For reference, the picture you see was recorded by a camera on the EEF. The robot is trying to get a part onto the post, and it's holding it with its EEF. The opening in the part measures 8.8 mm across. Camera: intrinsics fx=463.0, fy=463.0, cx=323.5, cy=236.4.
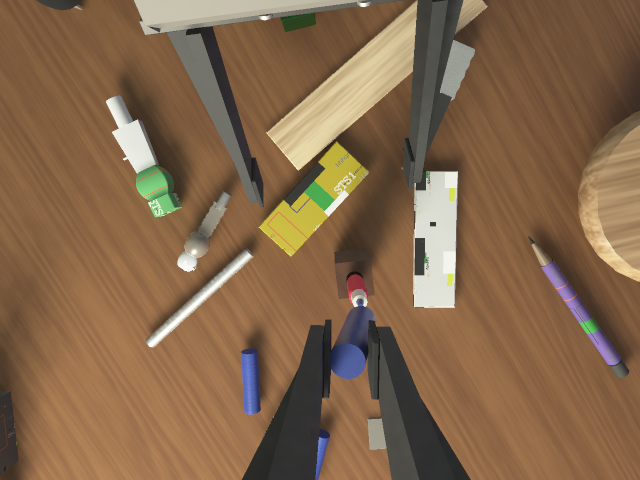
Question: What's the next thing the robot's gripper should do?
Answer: Tilt the part's back end 9° right, pivoting on its leading end. Move the part 1.3 mm right and 1.0 mm down in the image. Then slide it straight on.
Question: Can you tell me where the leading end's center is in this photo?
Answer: x=361, y=319
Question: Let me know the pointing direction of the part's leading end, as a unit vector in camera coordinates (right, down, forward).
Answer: [0.18, -0.12, 0.98]
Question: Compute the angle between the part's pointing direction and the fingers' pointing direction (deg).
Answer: 8°
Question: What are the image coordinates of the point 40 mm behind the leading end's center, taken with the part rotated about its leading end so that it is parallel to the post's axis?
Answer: x=369, y=355
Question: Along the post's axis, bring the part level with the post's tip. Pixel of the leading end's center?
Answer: x=358, y=304
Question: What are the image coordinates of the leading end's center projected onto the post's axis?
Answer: x=364, y=322
